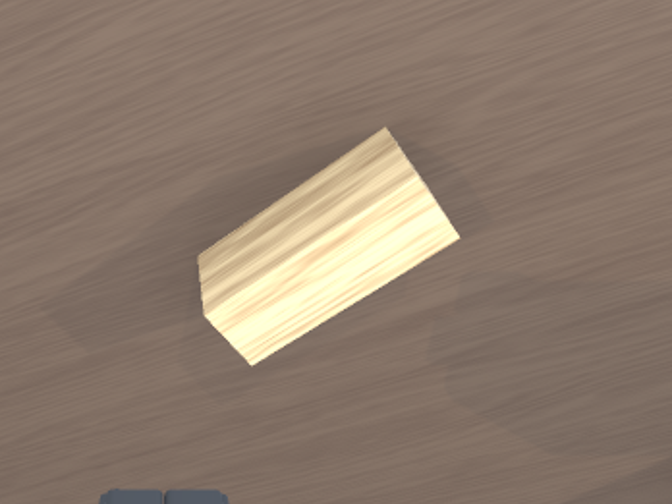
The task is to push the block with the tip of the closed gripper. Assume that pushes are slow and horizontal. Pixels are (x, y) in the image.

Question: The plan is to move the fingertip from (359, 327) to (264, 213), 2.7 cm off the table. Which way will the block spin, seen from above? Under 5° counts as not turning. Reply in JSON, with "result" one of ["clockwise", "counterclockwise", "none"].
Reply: {"result": "clockwise"}
